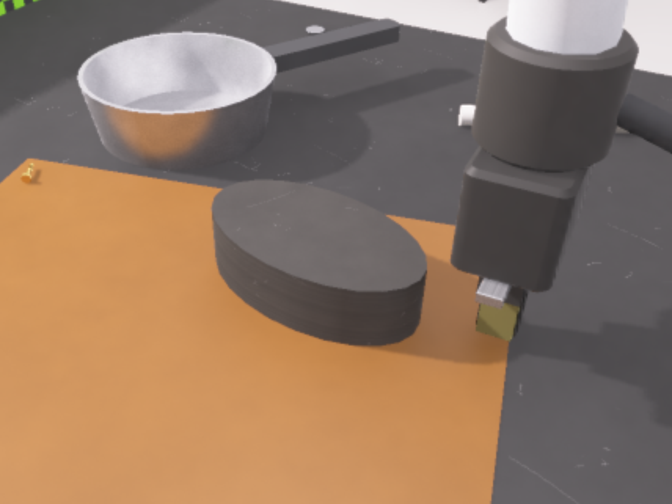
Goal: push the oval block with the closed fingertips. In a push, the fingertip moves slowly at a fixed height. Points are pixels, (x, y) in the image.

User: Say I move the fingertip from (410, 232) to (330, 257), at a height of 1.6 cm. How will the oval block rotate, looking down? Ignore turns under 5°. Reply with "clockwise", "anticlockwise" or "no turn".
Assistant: no turn
